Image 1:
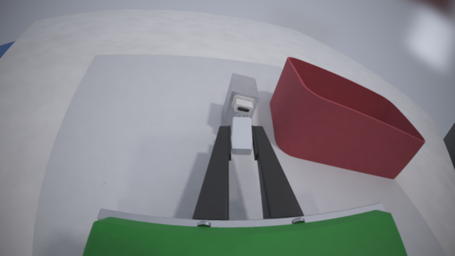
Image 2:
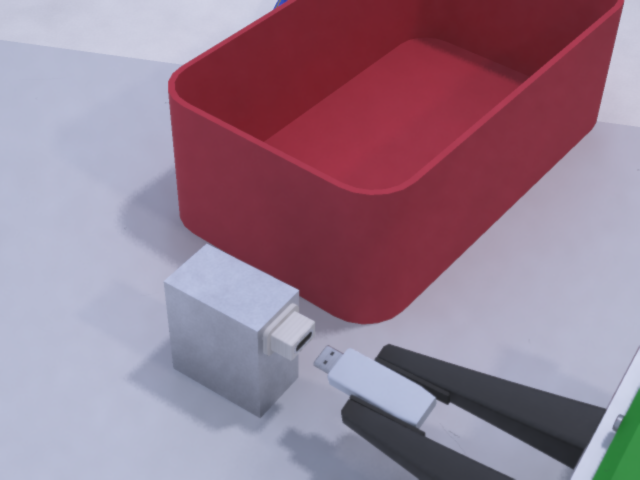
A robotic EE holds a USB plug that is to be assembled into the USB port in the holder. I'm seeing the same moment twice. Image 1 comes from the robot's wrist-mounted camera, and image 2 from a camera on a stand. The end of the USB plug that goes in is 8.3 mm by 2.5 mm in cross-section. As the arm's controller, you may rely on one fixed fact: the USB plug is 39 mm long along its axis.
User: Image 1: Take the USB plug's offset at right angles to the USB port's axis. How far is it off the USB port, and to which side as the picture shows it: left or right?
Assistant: 1.5 mm to the left

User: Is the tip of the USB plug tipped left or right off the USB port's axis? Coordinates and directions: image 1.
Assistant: Right

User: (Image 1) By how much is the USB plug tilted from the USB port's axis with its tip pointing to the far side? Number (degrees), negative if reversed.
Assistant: 1

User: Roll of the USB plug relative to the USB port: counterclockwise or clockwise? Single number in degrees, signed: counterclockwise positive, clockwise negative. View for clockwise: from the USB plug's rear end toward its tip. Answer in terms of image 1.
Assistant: 14

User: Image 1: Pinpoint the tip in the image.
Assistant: (241, 114)

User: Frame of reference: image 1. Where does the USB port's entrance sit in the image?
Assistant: (243, 109)

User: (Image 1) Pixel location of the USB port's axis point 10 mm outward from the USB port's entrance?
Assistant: (244, 117)

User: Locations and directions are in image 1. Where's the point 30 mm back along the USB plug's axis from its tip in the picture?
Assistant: (241, 141)

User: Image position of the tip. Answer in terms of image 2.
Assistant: (320, 355)

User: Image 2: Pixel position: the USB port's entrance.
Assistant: (303, 341)

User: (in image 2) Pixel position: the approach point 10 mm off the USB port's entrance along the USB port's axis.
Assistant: (330, 355)

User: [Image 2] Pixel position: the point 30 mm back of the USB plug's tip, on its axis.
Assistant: (401, 400)

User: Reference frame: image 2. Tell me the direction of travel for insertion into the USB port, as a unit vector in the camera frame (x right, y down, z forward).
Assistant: [-0.82, -0.39, 0.41]

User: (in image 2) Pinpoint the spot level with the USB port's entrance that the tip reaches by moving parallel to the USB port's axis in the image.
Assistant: (300, 344)

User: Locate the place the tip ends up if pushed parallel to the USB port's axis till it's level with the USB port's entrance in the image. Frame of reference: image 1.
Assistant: (241, 109)

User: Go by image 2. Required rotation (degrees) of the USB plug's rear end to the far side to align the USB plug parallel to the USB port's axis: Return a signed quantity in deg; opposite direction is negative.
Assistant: 2
